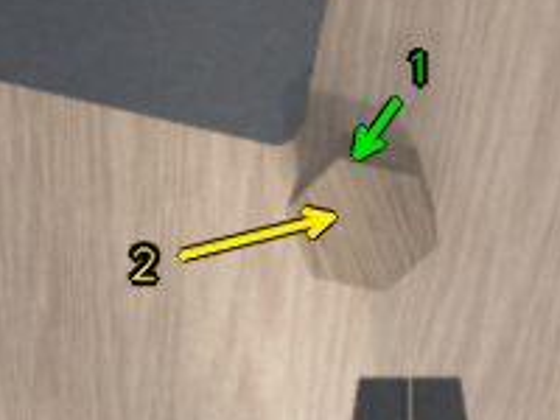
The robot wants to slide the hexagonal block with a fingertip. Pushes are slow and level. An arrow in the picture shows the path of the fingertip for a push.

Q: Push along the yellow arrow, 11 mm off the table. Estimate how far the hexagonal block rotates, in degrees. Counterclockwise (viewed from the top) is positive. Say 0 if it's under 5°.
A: 0
